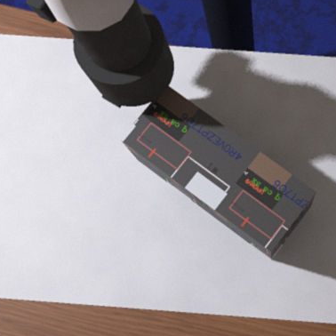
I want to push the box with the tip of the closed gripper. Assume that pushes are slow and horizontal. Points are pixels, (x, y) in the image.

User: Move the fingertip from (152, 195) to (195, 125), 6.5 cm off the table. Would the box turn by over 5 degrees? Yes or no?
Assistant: Yes
